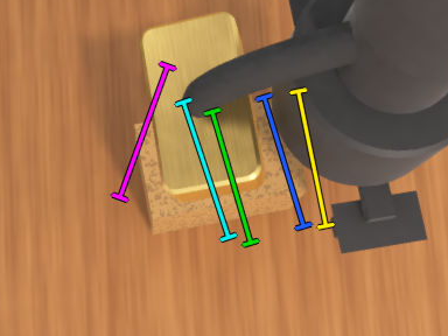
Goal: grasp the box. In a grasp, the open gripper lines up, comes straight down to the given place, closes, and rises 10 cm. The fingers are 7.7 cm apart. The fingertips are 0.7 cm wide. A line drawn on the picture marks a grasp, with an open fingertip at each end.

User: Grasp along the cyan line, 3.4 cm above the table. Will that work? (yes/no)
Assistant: yes
